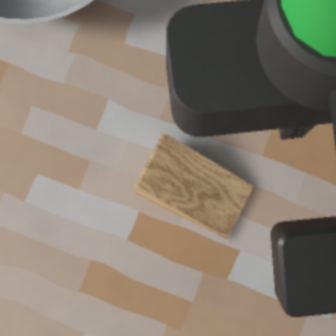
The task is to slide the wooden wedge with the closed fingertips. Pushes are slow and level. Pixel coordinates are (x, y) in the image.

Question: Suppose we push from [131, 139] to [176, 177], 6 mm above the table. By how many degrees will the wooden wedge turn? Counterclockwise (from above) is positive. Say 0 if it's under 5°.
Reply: 0
